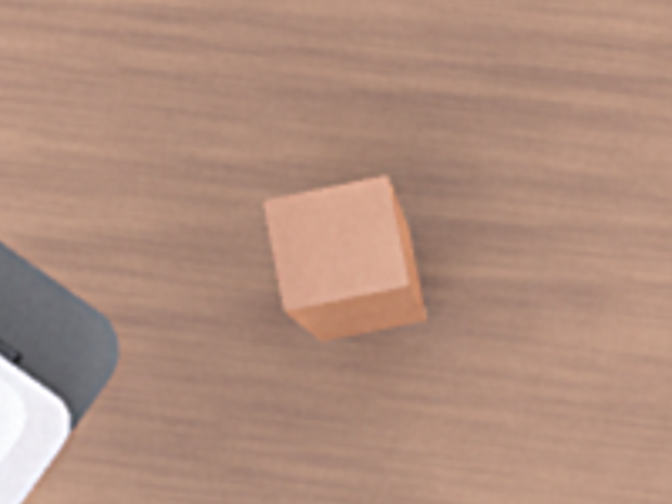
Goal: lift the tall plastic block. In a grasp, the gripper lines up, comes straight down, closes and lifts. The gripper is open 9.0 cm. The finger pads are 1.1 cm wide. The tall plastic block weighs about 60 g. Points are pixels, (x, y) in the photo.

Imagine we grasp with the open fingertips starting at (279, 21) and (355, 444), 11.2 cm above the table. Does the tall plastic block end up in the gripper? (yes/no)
no
